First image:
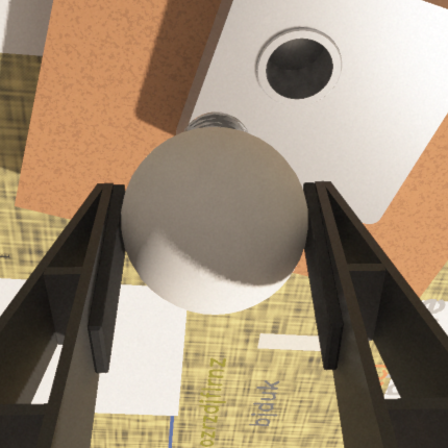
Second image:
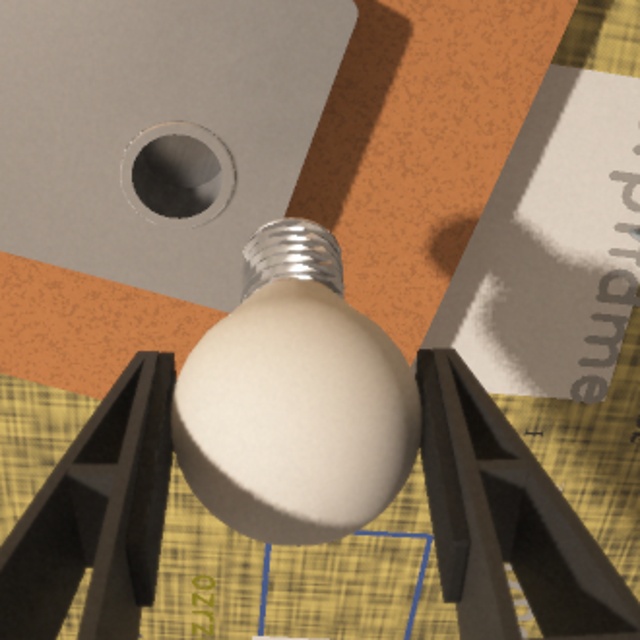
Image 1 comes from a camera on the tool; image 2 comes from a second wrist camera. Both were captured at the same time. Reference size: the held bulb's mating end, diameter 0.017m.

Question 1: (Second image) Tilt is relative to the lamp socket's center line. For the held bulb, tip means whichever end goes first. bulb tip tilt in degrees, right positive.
-3

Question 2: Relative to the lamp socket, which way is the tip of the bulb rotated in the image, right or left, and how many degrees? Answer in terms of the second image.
Left, 3 degrees

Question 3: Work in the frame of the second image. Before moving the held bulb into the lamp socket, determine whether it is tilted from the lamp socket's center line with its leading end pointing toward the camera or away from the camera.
toward

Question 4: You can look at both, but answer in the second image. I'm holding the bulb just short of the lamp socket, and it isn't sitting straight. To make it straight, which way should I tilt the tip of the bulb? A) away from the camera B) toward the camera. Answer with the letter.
A

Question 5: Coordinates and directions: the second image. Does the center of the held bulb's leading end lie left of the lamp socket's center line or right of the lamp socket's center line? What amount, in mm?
22.9 mm right

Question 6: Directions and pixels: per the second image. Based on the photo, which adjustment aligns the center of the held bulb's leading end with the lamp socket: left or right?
left

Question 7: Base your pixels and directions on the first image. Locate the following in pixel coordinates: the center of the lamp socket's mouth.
(299, 69)

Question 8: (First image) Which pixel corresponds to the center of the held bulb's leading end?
(216, 144)

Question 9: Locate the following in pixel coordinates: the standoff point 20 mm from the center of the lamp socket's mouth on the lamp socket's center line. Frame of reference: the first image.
(306, 108)

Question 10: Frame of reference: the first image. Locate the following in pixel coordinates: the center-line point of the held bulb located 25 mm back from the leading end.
(215, 191)

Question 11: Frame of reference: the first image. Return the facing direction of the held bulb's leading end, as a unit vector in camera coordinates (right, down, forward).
[-0.01, -0.50, 0.86]

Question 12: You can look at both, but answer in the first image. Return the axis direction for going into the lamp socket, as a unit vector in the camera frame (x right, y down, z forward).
[-0.02, -0.67, 0.74]

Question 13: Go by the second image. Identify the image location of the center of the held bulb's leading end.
(291, 255)

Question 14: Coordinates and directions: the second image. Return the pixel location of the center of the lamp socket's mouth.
(176, 177)

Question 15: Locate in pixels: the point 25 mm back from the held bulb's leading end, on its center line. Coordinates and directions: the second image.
(294, 357)

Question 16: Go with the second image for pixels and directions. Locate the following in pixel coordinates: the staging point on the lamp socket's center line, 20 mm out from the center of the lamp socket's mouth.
(165, 216)

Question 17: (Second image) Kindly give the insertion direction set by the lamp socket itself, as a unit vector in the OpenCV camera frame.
[-0.02, -0.59, 0.81]

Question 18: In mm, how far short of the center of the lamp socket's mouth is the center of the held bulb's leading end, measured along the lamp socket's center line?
36.5 mm

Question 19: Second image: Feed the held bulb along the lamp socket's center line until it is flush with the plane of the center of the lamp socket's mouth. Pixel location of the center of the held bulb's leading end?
(291, 176)

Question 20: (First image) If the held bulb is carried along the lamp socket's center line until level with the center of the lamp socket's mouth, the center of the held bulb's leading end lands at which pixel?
(215, 68)

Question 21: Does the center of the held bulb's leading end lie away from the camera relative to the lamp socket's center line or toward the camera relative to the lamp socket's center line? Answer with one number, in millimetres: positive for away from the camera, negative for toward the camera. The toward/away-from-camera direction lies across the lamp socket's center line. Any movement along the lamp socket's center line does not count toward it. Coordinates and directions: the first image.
-3.4
